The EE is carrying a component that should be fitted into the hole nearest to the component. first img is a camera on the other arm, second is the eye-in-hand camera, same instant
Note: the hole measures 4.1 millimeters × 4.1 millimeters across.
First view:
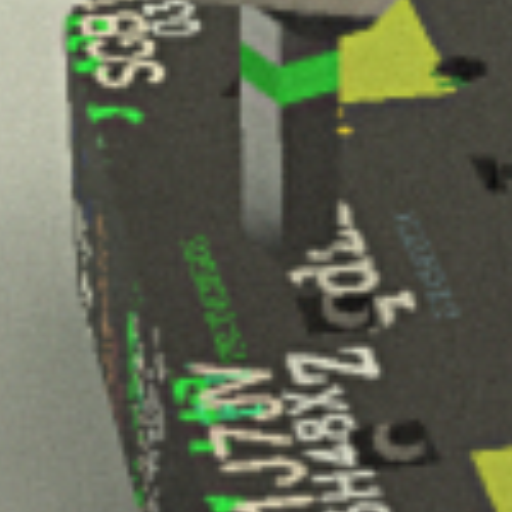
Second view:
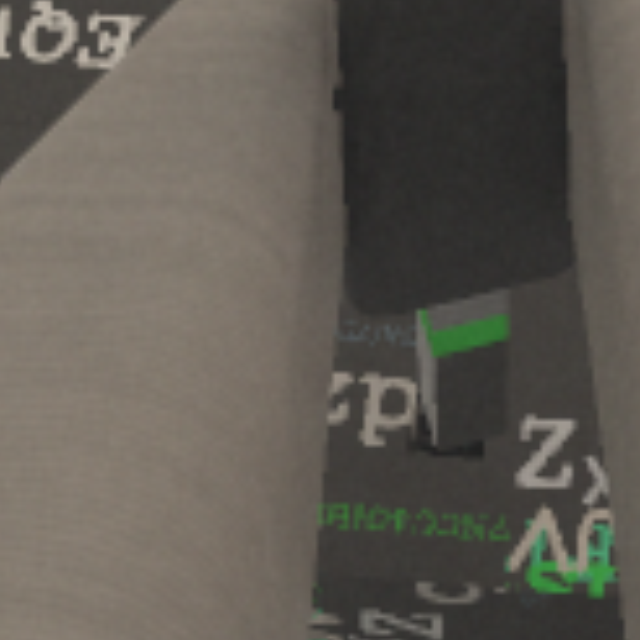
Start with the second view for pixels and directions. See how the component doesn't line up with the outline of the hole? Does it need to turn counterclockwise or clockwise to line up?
clockwise

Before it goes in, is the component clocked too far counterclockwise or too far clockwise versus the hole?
counterclockwise

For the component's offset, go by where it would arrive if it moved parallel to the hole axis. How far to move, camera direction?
3.0 mm away from the camera.

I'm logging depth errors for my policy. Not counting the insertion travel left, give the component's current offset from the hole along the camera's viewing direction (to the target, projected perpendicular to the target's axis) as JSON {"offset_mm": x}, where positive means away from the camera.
{"offset_mm": -3.0}

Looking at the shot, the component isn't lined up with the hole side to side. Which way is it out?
Right

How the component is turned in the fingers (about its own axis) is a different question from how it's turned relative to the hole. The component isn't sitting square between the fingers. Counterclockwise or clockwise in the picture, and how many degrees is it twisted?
Counterclockwise, 15°
